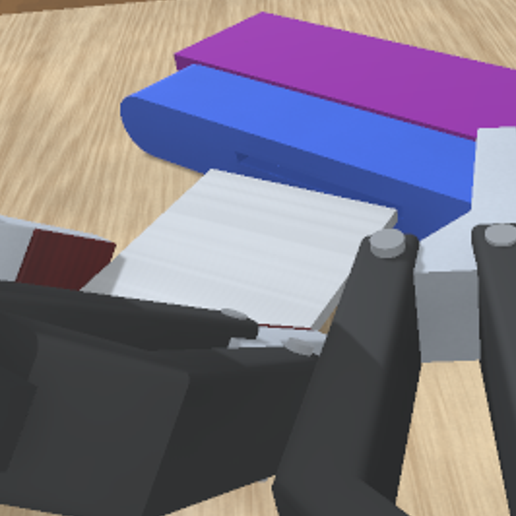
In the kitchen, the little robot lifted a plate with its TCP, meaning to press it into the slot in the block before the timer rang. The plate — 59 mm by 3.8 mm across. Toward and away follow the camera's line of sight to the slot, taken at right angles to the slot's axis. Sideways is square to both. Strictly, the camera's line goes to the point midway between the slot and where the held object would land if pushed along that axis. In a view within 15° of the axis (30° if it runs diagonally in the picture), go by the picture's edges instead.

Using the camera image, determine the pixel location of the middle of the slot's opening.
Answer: [315, 183]
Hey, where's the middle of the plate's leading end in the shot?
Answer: [301, 193]
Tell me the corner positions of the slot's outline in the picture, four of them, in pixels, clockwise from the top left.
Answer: [235, 151], [402, 206], [403, 219], [237, 163]
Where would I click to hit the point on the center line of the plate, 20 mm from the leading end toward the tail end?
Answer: [261, 237]
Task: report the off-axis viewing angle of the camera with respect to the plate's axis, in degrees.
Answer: 50
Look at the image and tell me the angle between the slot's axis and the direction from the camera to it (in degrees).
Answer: 52
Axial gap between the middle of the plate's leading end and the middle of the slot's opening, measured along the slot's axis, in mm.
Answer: 5.9 mm
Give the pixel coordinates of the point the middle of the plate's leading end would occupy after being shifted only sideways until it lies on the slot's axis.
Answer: [301, 193]
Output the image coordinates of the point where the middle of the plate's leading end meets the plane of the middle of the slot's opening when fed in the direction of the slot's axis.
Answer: [315, 183]
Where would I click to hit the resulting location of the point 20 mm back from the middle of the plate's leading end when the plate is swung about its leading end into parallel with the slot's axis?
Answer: [251, 230]
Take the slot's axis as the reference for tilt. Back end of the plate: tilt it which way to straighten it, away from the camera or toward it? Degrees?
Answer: Away from the camera, 4°
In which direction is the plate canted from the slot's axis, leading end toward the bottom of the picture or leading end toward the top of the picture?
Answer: up
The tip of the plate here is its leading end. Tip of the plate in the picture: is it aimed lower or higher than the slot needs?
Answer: higher
